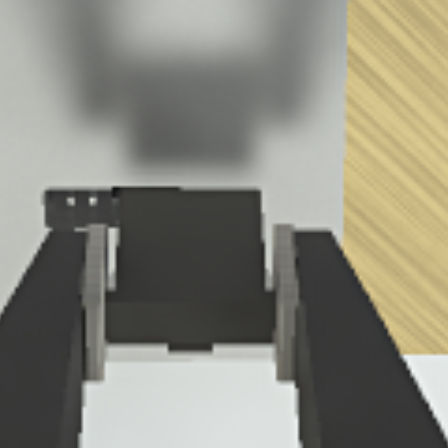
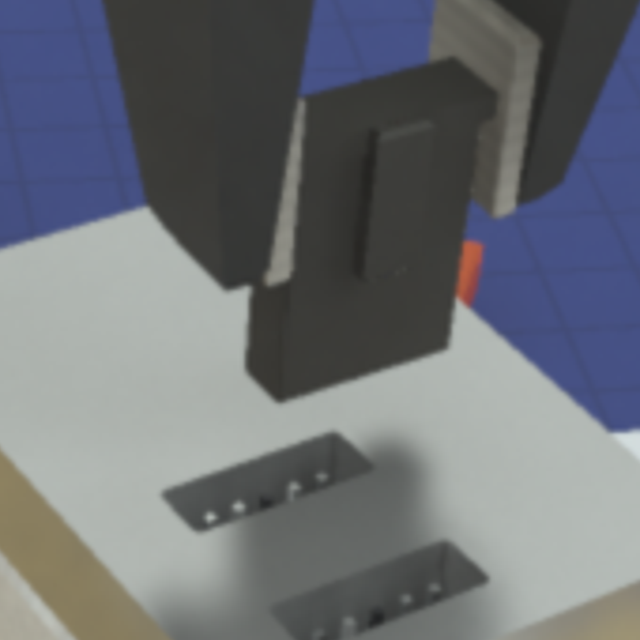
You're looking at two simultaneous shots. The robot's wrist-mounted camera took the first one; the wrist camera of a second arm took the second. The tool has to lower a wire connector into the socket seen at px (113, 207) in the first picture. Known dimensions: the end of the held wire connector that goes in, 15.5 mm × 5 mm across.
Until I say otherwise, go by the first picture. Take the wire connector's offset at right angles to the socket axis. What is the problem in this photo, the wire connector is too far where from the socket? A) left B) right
B
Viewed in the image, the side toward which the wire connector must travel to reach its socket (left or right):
Left
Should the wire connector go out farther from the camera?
Yes
